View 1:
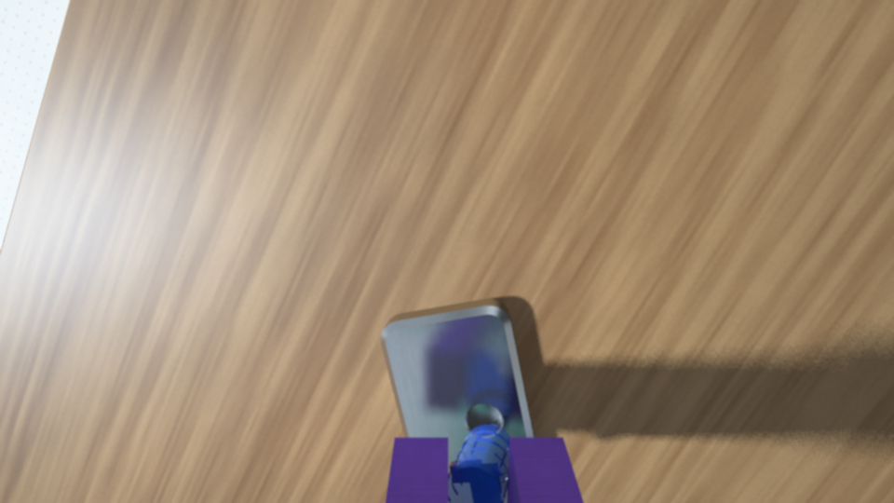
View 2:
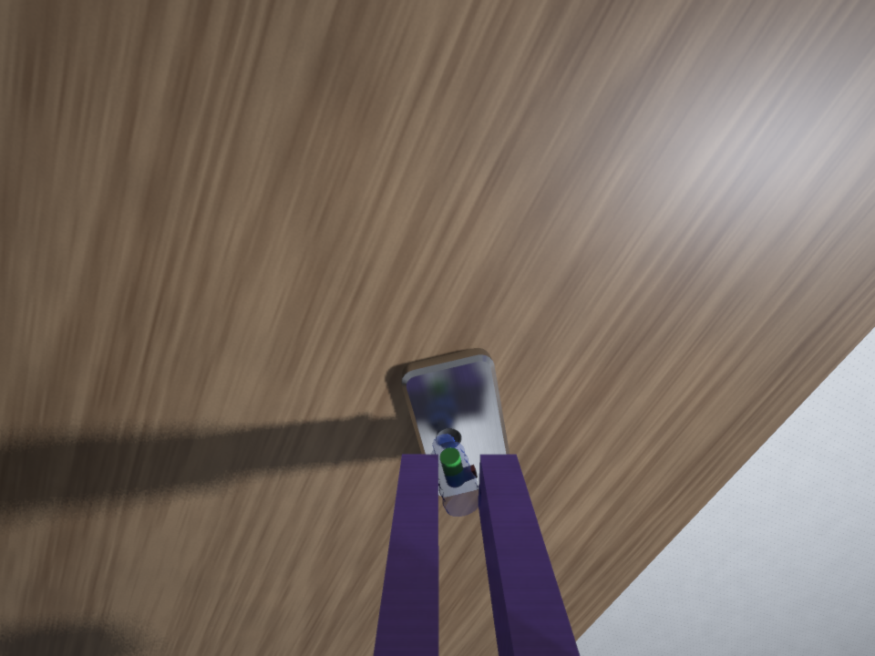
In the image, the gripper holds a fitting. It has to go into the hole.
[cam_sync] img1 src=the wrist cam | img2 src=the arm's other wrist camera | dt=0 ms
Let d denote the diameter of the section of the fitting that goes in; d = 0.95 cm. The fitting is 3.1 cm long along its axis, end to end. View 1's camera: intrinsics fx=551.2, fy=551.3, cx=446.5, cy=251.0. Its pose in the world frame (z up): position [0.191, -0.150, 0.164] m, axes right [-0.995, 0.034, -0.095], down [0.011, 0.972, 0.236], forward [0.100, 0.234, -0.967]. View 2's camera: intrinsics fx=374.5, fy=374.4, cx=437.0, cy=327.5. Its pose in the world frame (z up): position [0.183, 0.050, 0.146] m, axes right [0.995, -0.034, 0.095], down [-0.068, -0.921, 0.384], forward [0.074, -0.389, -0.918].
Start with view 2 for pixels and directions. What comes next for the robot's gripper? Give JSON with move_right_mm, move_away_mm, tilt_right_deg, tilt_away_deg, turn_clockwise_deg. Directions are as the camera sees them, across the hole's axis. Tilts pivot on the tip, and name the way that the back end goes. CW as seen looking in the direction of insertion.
{"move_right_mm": 2.7, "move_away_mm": 3.3, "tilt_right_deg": -7, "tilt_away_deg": -8, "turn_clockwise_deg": 0}
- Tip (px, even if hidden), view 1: x=493, y=439
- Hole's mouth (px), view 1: x=484, y=420
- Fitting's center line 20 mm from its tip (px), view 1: x=481, y=472
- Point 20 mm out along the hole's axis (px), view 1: x=481, y=460
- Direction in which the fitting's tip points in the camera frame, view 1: [0.24, -0.11, 0.96]
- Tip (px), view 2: x=442, y=441
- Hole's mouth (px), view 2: x=448, y=439
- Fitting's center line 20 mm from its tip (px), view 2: x=456, y=480
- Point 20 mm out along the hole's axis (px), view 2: x=454, y=472
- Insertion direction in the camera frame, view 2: [-0.09, -0.38, 0.92]
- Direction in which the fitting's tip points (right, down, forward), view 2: [-0.24, -0.49, 0.84]
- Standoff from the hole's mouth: 5 mm
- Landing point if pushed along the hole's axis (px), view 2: x=441, y=434
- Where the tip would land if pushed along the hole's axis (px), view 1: x=494, y=429
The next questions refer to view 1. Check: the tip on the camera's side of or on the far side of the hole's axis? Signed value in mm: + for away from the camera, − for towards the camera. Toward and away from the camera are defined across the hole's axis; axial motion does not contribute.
+3
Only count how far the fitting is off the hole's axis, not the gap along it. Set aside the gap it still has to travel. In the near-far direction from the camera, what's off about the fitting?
It's too far from the camera.
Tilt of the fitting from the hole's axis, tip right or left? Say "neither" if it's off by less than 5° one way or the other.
Right
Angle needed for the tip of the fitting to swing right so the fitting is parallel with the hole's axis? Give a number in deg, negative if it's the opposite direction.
-9
